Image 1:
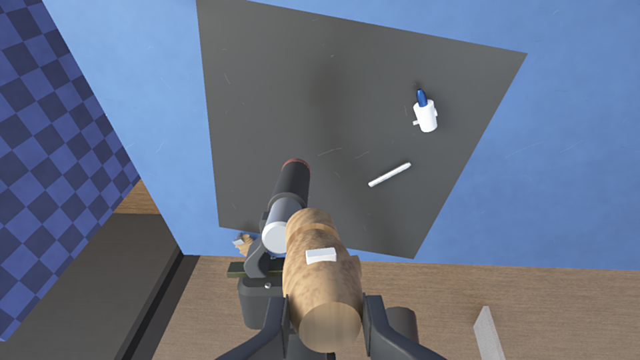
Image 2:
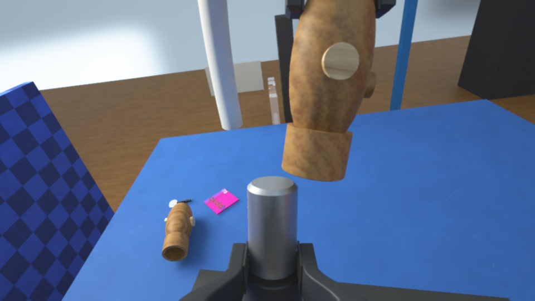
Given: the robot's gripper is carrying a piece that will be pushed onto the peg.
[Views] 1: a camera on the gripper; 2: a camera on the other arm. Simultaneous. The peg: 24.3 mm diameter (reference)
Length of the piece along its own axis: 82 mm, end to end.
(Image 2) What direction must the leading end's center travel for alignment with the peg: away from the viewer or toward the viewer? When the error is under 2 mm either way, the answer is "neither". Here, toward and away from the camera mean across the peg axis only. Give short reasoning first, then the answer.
Image 2: leading end at (312, 171), peg at (272, 182)
Image 1: leading end at (310, 230), peg at (280, 239)
Let g be the gap along the axis, d the offset away from image 2's camera, and s the offset to the right in image 2
s ≈ 19.5 mm
In image 2 it looks 5.6 mm out along the axis: 0.95 g + 0.32 d - 0.03 s = 5.6
In image 1 it looks -9.6 mm out along the axis: 0.5 g - 0.85 d - 0.17 s = -9.6
Solving: g = 3.4 mm, d = 9.4 mm
=> toward

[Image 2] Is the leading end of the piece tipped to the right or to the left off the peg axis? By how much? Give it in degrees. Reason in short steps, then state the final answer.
Leading end at (312, 171)
50 mm back along its center line: (329, 67)
If it were straight, that would be at (315, 66)
The difference has a component of 13.8 px to the right
At about 2.19 px/mm, that's 13.8 / 2.19 = 6.3 mm
Its rear end leans asin(6.3 / 50) = 7° that way, so its leading end points to the left
=> left, 7°
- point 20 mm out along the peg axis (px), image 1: (276, 256)
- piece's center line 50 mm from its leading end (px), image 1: (320, 278)
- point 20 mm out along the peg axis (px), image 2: (272, 140)
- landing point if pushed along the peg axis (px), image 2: (312, 177)
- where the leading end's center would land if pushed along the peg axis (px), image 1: (310, 228)

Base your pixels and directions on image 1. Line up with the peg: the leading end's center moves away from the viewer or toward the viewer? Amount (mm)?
away, 11.5 mm
